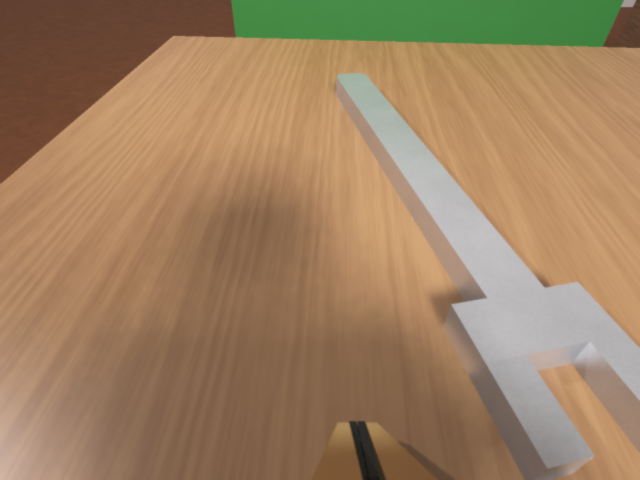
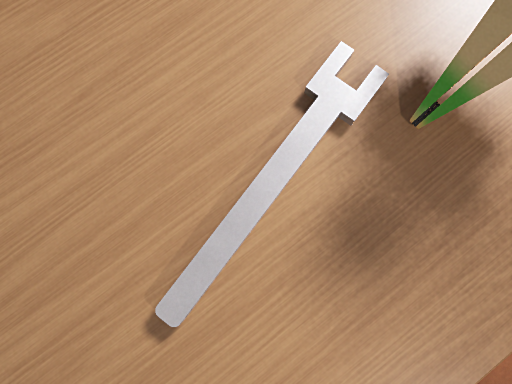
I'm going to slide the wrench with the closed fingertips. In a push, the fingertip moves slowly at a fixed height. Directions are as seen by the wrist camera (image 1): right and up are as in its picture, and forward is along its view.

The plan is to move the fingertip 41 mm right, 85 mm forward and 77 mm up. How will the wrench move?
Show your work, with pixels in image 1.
The push goes from [356, 435] to [428, 178].
In image 1, it goes mostly up.
The center of mass is at [429, 192].
The push's line passes through the center of mass.
Pushing up, through the center of mass, slides it with almost no turn.
Answer: It slides along with almost no turn.

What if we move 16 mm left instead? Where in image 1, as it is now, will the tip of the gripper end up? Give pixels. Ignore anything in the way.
[293, 435]

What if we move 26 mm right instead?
[461, 433]

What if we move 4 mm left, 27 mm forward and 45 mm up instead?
[337, 250]
